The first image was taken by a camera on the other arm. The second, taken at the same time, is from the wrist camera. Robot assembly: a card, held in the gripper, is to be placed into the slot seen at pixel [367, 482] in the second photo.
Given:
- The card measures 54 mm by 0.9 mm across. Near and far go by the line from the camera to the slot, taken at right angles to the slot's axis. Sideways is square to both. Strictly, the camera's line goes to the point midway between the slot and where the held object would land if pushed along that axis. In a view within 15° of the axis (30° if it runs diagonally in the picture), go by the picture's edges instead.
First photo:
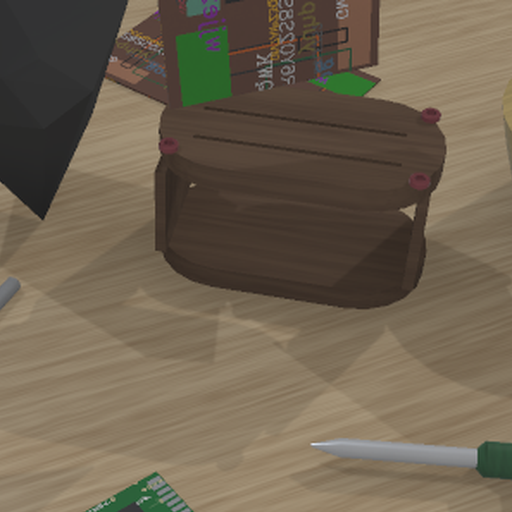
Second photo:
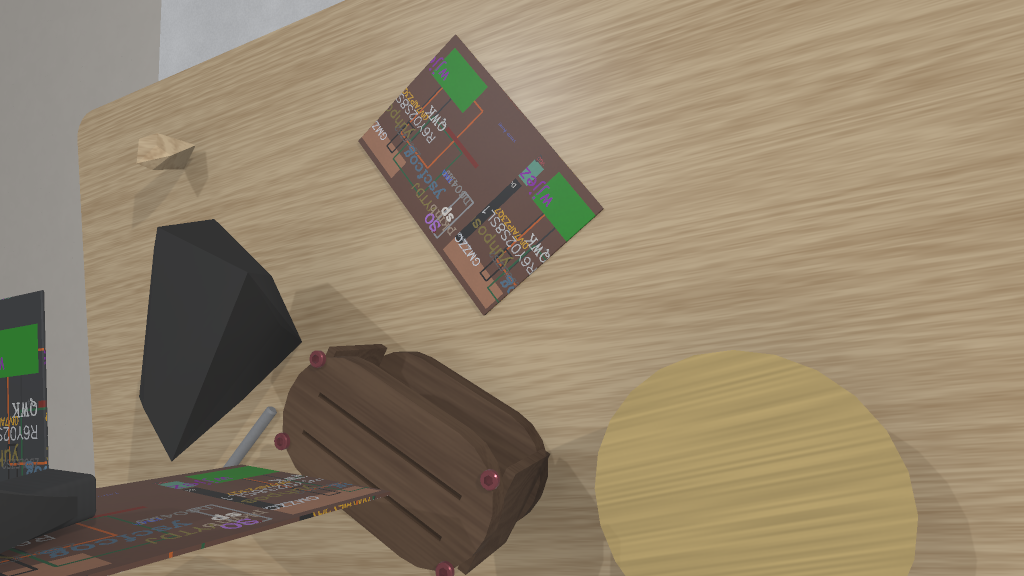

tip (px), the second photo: [310, 478]
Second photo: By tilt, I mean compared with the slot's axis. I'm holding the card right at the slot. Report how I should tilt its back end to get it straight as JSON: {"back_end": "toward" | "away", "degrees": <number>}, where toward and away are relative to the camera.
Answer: {"back_end": "toward", "degrees": 3}
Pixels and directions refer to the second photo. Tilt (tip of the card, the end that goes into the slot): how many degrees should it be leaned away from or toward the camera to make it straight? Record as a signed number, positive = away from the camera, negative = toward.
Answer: 3°
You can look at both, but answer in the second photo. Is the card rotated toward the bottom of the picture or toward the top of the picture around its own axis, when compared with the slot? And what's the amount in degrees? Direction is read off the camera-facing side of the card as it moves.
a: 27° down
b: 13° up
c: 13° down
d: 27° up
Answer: d
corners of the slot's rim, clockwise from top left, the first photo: [197, 134], [398, 162], [397, 166], [195, 138]
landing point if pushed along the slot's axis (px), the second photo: [352, 464]
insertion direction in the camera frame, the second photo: [0.40, 0.05, 0.92]
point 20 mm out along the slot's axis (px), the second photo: [319, 501]
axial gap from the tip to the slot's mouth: 17.2 mm
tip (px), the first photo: [274, 86]
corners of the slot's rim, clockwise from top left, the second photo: [305, 431], [439, 535], [437, 539], [303, 435]
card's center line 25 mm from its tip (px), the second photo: [227, 495]
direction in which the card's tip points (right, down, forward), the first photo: [0.10, 0.69, 0.72]
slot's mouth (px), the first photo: [295, 150]
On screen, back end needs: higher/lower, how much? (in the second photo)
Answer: Lower, 5°
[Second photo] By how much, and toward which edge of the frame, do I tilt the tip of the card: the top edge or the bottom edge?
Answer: 5° toward the top edge
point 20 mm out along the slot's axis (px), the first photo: [301, 84]
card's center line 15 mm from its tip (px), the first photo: [272, 32]
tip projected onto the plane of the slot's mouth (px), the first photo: [270, 143]
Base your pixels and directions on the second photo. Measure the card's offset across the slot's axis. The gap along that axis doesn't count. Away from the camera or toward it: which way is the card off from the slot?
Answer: away
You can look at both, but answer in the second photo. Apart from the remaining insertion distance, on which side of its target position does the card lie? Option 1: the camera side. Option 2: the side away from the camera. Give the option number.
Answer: 2
